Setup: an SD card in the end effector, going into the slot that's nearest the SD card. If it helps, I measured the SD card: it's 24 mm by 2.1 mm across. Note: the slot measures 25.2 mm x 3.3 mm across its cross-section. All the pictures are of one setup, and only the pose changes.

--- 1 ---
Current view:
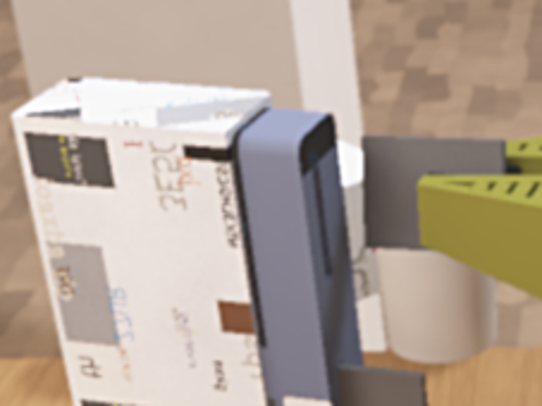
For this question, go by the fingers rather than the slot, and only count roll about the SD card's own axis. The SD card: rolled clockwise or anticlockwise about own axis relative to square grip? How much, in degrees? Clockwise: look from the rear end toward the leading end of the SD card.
17° clockwise

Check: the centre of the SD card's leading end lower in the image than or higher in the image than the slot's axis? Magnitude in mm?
7.4 mm higher

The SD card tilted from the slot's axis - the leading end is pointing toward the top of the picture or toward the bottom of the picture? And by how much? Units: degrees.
2° down

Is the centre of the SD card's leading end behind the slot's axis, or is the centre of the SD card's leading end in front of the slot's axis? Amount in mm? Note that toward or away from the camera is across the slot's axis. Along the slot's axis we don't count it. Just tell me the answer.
14.9 mm behind

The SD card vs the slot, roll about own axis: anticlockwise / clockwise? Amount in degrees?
17° clockwise

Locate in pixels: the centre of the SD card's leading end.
(364, 191)

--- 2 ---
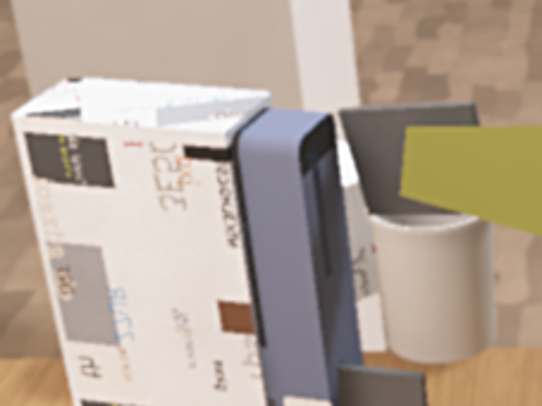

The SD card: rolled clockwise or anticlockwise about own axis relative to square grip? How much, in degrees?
24° anticlockwise

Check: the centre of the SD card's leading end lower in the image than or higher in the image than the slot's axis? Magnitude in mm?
13.2 mm higher

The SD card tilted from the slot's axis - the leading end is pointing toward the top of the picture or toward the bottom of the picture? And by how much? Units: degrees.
5° down

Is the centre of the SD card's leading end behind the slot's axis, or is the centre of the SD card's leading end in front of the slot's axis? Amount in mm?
9.4 mm behind

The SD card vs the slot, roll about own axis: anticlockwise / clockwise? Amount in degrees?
3° anticlockwise

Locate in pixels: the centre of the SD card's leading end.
(354, 162)

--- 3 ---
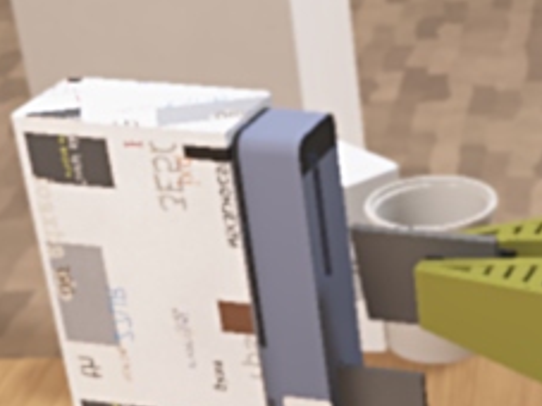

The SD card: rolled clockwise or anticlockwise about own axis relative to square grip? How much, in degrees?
10° anticlockwise

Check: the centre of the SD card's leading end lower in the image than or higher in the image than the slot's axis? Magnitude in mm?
9.5 mm lower

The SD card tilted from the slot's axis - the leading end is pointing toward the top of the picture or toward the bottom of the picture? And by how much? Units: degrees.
0°

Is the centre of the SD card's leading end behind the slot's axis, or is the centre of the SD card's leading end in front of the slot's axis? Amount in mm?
11.5 mm behind

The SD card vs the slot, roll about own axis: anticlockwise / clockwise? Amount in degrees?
10° anticlockwise

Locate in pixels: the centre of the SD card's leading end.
(359, 272)

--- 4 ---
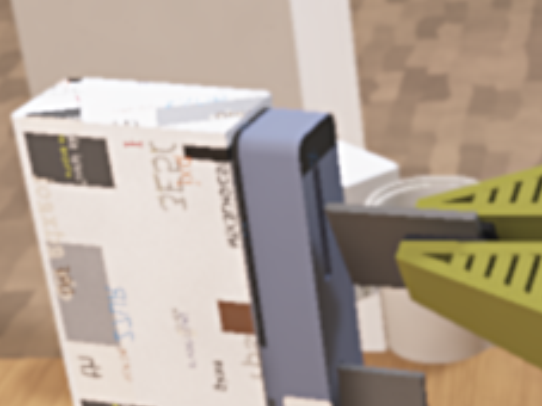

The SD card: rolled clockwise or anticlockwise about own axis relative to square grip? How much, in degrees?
0°

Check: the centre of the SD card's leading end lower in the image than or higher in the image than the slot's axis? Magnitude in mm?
4.1 mm lower

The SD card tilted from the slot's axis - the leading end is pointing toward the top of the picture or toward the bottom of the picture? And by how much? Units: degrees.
1° down

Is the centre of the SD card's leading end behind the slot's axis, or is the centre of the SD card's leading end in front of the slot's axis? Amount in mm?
4.5 mm behind

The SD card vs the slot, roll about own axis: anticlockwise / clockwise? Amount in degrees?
24° anticlockwise

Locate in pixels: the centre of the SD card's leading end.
(339, 245)

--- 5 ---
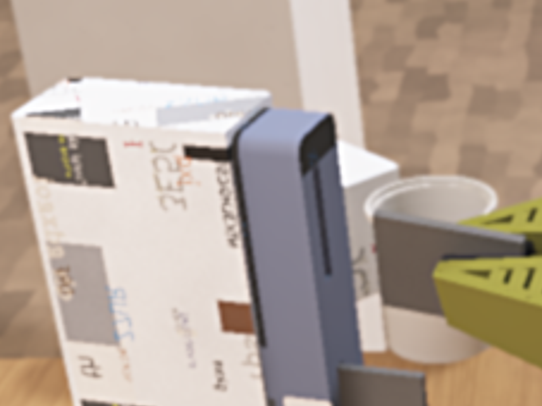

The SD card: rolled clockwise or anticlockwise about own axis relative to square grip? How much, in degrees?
4° clockwise

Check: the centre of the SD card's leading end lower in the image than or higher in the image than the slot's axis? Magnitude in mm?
6.0 mm lower

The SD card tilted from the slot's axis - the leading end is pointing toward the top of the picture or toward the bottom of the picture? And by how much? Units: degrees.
5° up

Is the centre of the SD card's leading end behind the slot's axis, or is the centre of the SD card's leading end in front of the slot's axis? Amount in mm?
3.1 mm behind

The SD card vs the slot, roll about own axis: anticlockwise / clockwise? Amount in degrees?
12° anticlockwise

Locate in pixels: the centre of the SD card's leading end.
(377, 258)

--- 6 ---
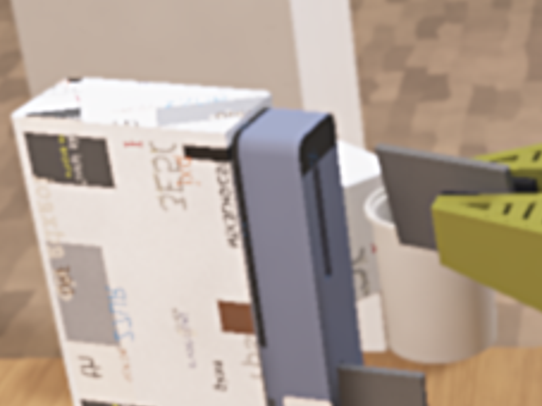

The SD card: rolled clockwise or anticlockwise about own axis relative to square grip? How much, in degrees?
2° anticlockwise

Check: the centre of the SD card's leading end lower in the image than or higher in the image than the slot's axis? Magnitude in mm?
7.2 mm higher

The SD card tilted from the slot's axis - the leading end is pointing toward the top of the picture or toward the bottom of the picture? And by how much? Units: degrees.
5° up

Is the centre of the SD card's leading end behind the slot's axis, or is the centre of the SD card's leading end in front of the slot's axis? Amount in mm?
9.9 mm behind

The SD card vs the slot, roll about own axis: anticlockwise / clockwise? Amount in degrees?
11° anticlockwise

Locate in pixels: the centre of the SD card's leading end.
(388, 194)

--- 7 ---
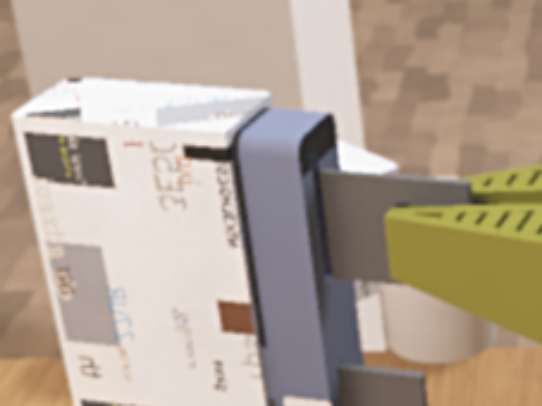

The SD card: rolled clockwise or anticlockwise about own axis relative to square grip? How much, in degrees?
0°

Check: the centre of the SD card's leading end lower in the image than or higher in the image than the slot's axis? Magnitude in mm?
0.0 mm

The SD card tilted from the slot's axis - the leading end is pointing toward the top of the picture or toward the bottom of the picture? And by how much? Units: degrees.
0°

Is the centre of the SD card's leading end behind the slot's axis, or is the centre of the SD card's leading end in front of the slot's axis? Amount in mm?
0.0 mm

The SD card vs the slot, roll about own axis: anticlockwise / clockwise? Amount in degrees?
0°

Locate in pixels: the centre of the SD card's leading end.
(327, 224)

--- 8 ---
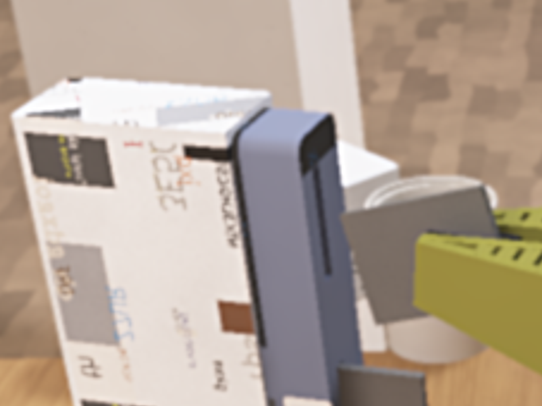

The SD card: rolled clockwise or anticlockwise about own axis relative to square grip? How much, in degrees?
4° clockwise

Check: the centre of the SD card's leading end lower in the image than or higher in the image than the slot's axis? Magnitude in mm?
8.7 mm lower

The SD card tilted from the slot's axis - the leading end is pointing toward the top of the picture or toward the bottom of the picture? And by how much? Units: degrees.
14° down

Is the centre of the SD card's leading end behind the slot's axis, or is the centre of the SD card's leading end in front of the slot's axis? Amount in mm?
4.7 mm in front

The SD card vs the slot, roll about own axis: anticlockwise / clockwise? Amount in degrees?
8° clockwise

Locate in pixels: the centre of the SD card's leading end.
(359, 269)
